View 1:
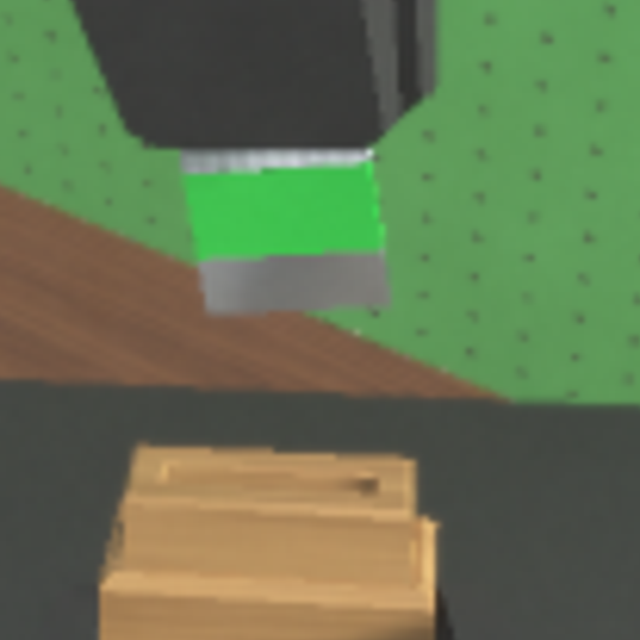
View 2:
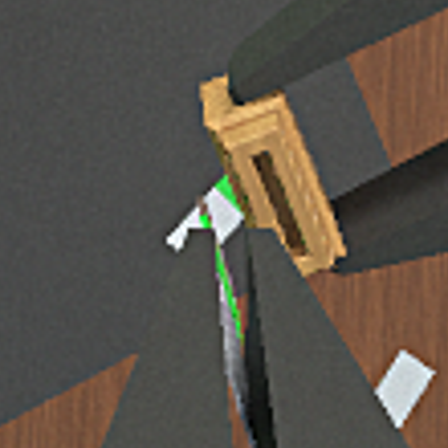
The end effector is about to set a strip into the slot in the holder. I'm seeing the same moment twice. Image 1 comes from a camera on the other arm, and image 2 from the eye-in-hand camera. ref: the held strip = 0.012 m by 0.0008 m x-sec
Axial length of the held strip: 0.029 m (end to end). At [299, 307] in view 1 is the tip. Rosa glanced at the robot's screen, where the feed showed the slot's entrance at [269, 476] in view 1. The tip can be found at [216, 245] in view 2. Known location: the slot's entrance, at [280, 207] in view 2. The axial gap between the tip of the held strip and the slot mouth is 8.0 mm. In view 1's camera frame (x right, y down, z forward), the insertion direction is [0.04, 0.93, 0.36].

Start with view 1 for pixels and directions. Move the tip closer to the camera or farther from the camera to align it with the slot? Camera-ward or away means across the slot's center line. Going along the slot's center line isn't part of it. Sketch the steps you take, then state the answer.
View 1: tip at [299, 307], slot at [269, 476]
View 2: tip at [216, 245], slot at [280, 207]
Let g be the gap along the axis, d the offset away from view 1's camera, and s the offset to the right in view 1
s ≈ 2.0 mm
In view 1 it looks 10.7 mm out along the axis: 0.84 g + 0.54 d = 10.7
In view 2 it looks -7.7 mm across the axis (right is positive): -0.97 d - 0.23 s = -7.7
Solving: g = 7.9 mm, d = 7.5 mm
Answer: Closer
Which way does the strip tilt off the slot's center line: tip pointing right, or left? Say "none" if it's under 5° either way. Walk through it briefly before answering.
Tip at [299, 307]
10 mm back along its center line: [275, 166]
If it were straight, that would be at [298, 166]
The difference has a component of 22.7 px left
At about 15.93 px/mm, that's 22.7 / 15.93 = 1.4 mm
Its back end leans asin(1.4 / 10) = 8° that way, so its tip points right
Answer: Right
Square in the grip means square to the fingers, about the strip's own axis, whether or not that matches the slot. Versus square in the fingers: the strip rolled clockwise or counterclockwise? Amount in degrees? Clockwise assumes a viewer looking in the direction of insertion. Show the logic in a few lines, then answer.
Across its tip, its midline runs from [209, 312] to [391, 303]
Square in the fingers, that would run from [217, 300] to [384, 315]
So it's rolled about 16° counterclockwise
Answer: 16° counterclockwise
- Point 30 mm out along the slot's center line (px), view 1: [264, 32]
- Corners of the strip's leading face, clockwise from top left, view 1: [210, 309], [392, 300], [390, 306], [207, 314]
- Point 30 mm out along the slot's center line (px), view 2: [305, 319]
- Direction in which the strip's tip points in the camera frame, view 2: [0.01, -0.29, 0.96]
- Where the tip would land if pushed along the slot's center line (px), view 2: [213, 219]
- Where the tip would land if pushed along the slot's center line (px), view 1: [299, 415]
